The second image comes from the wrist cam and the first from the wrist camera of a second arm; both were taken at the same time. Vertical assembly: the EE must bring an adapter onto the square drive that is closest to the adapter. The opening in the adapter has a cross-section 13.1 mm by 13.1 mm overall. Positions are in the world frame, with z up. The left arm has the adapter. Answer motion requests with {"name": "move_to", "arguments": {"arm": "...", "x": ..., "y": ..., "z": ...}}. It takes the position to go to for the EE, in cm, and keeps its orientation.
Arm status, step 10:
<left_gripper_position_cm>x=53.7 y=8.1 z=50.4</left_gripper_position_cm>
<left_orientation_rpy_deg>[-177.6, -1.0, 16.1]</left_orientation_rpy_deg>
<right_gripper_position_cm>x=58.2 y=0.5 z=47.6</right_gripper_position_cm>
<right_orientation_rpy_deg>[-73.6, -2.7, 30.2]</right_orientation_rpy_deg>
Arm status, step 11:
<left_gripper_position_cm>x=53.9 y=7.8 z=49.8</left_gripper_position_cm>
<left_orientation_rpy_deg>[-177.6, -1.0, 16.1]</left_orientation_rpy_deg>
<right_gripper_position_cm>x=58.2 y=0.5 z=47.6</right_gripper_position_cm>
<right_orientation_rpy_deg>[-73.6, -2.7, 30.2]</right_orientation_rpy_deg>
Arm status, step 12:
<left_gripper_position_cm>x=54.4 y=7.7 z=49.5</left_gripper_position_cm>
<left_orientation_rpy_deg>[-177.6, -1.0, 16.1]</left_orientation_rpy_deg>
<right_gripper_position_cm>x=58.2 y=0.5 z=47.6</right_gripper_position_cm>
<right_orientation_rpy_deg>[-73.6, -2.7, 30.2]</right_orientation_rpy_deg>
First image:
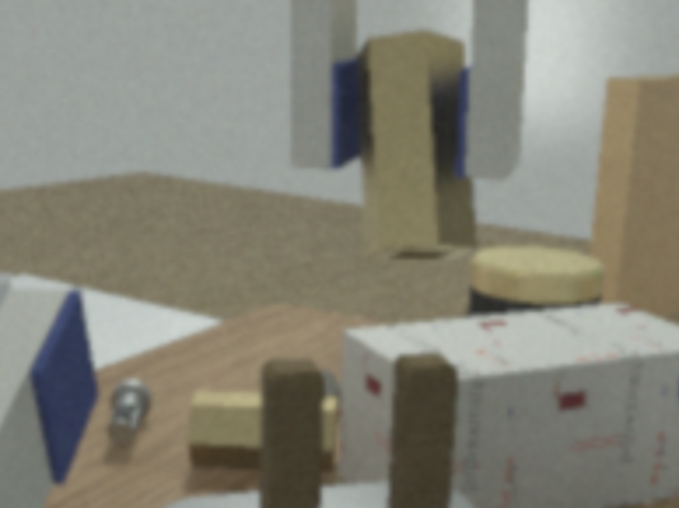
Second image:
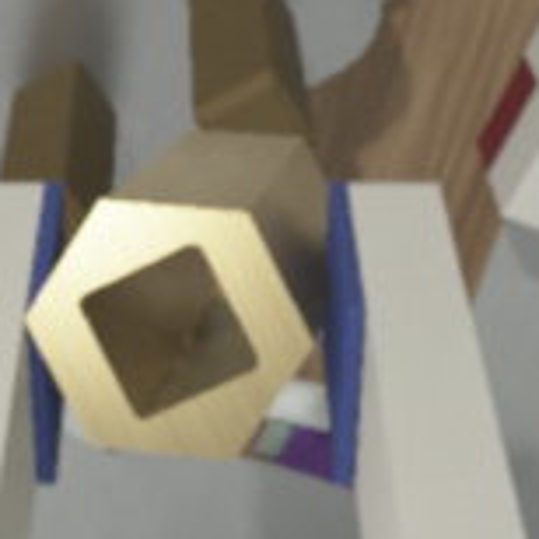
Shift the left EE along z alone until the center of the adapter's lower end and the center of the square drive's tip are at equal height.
{"name": "move_to", "arguments": {"arm": "left", "x": 54.4, "y": 7.7, "z": 47.0}}
